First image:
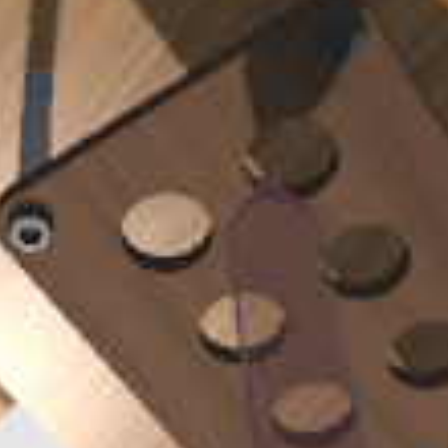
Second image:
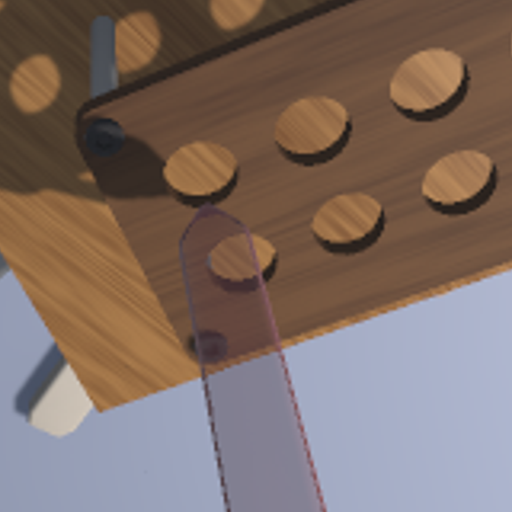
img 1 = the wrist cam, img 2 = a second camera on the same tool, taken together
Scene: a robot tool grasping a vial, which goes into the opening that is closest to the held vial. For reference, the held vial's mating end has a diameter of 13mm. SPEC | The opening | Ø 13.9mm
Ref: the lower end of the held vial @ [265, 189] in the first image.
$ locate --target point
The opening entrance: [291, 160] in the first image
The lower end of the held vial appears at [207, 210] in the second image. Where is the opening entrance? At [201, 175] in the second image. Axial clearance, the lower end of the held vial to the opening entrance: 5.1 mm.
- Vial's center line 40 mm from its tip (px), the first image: [295, 370]
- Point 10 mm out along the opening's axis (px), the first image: [299, 195]
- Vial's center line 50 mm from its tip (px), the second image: [247, 388]
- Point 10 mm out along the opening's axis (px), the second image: [205, 203]
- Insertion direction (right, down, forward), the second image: [-0.02, -0.61, 0.80]
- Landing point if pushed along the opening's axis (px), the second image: [205, 196]
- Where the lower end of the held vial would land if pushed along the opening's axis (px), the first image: [261, 171]
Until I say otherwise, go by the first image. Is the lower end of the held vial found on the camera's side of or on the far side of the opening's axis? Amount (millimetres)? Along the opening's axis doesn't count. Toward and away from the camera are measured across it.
Far side, 1 mm
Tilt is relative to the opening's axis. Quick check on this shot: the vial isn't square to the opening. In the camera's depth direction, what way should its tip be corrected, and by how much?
Away from the camera, 3°
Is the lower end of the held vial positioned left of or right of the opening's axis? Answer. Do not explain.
Left
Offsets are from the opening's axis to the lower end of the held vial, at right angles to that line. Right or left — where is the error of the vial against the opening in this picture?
Left
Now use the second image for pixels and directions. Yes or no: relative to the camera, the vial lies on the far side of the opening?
Yes
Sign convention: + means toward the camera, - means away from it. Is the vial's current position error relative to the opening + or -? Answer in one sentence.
The error is -.
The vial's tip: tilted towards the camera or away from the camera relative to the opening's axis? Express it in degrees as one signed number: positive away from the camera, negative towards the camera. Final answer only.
-1
